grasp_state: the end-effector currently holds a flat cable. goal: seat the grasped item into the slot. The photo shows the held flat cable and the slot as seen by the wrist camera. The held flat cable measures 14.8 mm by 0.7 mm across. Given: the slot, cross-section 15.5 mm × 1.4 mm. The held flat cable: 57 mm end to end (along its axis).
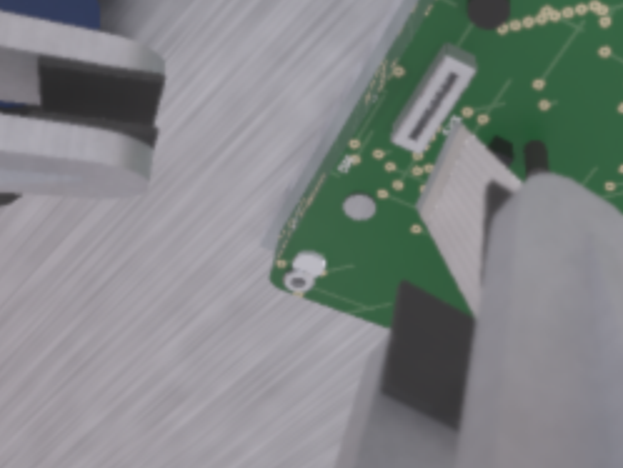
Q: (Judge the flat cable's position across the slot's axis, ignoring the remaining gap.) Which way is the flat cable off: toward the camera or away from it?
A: Toward the camera, 2.1 mm.

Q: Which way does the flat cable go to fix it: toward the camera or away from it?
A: Away from the camera, 2.1 mm.

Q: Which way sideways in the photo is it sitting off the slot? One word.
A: right

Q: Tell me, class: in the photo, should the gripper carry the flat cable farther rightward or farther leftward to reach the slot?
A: It should carry it farther leftward.

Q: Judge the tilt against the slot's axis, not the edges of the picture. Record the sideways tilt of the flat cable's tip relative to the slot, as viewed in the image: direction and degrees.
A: Left, 10°

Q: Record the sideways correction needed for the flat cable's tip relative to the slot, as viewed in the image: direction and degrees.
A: Right, 10°

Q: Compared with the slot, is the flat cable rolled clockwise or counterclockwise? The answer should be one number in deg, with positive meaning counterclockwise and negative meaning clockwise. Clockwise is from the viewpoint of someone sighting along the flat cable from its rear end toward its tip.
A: 2

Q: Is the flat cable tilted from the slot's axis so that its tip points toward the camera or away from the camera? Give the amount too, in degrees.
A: away, 24°

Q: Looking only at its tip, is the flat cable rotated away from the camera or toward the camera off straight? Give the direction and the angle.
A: Away from the camera, 24°

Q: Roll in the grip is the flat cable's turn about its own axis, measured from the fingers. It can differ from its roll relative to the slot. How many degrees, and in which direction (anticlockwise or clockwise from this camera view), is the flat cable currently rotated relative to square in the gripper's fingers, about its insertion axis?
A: 8°, anticlockwise

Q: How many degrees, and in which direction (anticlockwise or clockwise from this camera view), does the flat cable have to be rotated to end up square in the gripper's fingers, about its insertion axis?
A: 8°, clockwise

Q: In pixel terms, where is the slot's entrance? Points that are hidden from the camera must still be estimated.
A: [432, 108]

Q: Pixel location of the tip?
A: [437, 163]

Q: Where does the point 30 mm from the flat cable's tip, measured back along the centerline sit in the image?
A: [480, 222]

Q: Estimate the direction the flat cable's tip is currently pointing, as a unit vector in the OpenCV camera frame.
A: [-0.25, -0.21, 0.95]

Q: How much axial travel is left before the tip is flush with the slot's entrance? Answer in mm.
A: 18.3 mm

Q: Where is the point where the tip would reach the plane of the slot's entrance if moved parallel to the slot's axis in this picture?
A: [439, 98]
